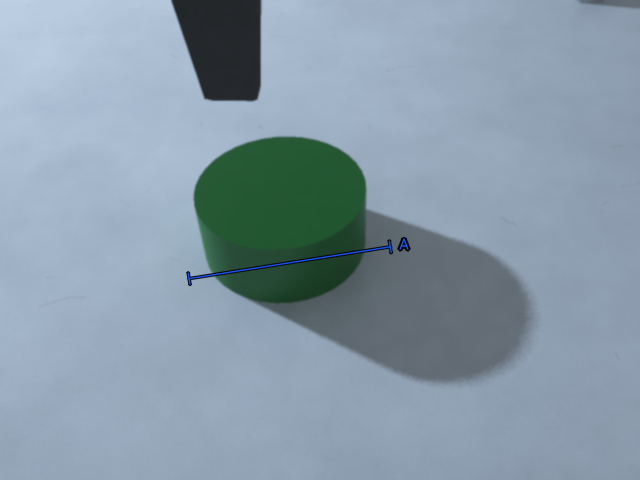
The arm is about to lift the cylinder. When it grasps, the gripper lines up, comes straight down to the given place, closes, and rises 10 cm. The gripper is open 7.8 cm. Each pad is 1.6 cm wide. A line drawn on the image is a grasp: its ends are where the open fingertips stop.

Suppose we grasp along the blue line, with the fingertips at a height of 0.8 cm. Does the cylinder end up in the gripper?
Yes.
